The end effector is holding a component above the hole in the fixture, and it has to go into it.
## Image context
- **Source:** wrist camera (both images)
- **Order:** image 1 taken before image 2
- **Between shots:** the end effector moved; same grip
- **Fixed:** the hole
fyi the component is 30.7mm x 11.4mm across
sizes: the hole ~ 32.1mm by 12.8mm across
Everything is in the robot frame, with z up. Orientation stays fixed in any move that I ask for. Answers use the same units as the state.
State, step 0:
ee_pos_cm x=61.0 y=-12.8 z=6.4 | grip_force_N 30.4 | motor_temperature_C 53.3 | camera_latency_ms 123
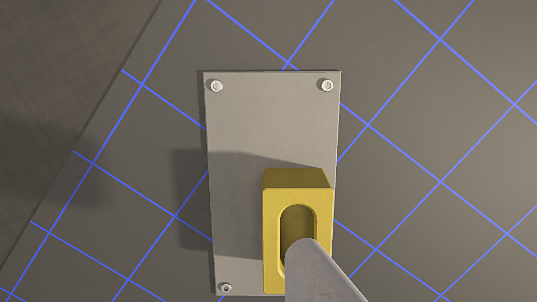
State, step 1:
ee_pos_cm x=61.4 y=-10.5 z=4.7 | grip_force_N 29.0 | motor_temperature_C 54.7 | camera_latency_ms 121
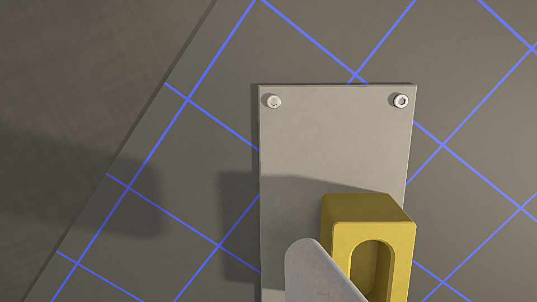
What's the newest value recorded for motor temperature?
54.7 C
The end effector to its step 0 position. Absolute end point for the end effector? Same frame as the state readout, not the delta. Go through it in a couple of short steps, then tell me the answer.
Now at x=61.4 y=-10.5 z=4.7
Move by x=-0.4 y=-2.3 z=1.7
x: 61.4 - 0.4 = 61.0
y: -10.5 - 2.3 = -12.8
z: 4.7 + 1.7 = 6.4
Final answer: x=61.0 y=-12.8 z=6.4
